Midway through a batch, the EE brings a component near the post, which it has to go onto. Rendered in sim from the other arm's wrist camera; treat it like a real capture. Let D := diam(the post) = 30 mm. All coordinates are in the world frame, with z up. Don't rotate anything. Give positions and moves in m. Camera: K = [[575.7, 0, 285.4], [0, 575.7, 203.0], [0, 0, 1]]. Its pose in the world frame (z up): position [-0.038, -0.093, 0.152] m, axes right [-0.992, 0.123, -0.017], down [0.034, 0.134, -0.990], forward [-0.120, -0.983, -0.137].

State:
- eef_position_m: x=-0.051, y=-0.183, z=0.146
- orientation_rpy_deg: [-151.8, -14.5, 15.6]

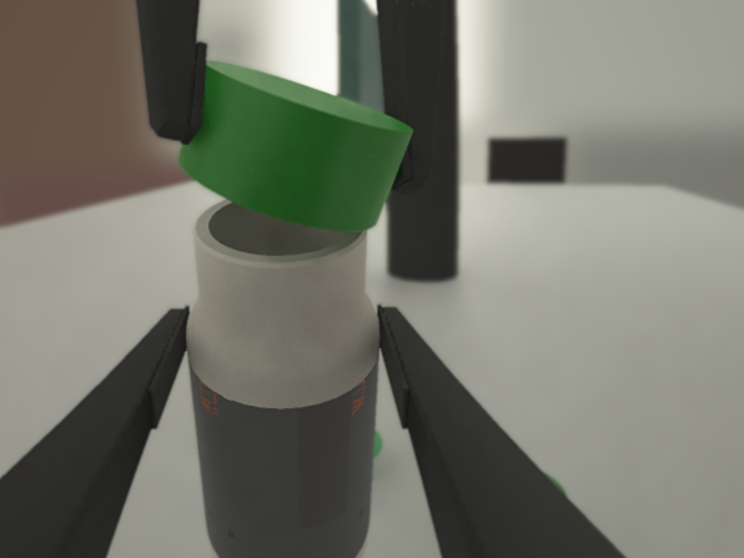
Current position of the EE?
x=-0.051, y=-0.183, z=0.146
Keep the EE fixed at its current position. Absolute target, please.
x=-0.051, y=-0.183, z=0.146
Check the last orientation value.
[-151.8, -14.5, 15.6]
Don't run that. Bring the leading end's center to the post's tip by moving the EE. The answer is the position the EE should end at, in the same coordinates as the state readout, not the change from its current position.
x=-0.051, y=-0.184, z=0.140
